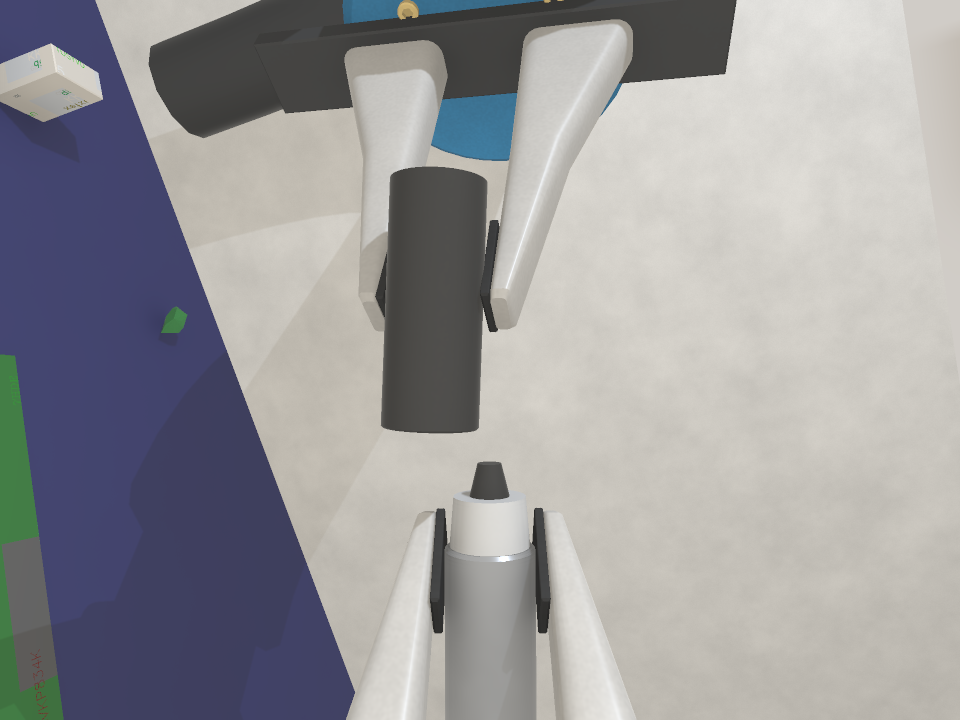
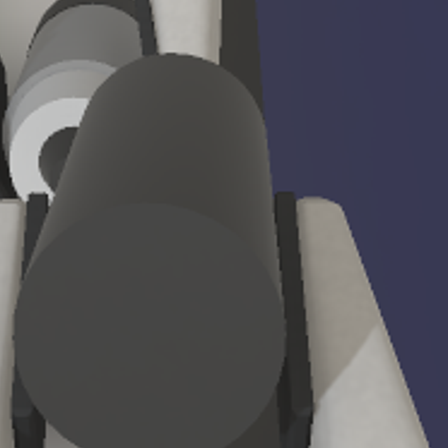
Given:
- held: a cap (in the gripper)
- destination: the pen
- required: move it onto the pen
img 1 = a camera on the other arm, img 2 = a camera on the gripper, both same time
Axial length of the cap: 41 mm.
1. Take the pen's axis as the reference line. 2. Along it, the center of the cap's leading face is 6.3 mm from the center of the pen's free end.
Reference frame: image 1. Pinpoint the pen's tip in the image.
(489, 463)
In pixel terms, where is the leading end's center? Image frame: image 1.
(430, 427)
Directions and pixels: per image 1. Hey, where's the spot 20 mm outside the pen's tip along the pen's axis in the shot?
(488, 345)
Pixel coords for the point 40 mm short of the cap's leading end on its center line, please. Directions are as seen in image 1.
(438, 186)
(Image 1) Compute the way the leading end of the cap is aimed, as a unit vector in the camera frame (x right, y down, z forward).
[-0.04, 1.00, -0.01]
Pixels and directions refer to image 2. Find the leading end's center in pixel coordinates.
(172, 144)
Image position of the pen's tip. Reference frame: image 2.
(71, 179)
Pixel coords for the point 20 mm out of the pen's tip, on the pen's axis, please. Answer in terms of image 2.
(56, 258)
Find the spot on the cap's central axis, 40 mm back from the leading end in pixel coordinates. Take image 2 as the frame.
(149, 330)
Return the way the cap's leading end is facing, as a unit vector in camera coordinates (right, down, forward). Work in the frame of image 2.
[0.04, -0.07, 1.00]
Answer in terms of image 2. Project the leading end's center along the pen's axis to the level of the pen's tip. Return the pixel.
(171, 125)
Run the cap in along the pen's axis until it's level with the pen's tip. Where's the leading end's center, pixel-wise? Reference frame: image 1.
(430, 466)
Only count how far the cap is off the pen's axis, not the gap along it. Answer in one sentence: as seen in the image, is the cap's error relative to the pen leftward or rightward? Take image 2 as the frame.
Its error is rightward.
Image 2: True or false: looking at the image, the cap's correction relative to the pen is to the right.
False
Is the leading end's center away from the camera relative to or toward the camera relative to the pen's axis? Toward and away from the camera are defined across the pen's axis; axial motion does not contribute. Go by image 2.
toward
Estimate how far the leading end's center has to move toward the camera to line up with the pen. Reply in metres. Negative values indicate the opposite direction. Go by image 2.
-0.0058
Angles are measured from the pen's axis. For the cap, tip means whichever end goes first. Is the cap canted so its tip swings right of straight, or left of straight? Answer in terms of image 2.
Right
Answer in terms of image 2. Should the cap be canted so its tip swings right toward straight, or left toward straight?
Left
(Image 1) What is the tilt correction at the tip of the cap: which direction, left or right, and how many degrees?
Right, 2°
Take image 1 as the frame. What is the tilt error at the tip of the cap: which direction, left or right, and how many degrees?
Left, 2°
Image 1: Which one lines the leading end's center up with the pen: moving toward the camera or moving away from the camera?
away
